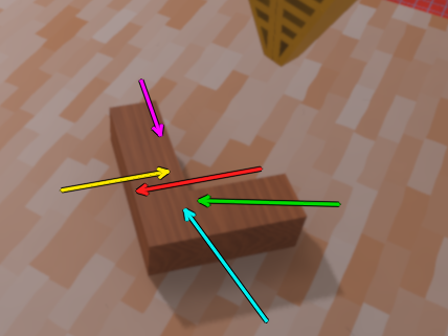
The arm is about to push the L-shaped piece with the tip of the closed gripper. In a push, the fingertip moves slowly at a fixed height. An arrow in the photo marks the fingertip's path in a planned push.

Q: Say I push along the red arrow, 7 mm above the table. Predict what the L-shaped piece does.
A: It slides, and turns counterclockwise by about 25° (seen from above).
